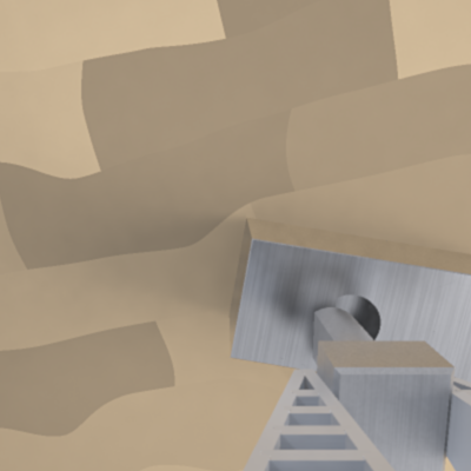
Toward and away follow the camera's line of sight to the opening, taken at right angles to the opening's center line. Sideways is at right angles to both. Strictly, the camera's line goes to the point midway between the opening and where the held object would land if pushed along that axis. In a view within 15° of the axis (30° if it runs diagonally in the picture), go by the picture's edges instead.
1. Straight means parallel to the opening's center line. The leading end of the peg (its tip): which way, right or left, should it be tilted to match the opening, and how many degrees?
Right, 3°

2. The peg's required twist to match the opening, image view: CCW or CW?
CW

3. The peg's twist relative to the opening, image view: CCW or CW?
CCW

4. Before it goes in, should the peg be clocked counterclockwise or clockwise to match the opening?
clockwise

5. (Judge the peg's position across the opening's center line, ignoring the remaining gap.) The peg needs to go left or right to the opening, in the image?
Right

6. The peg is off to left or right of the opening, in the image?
Left

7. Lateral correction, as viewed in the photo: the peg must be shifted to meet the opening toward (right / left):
Right
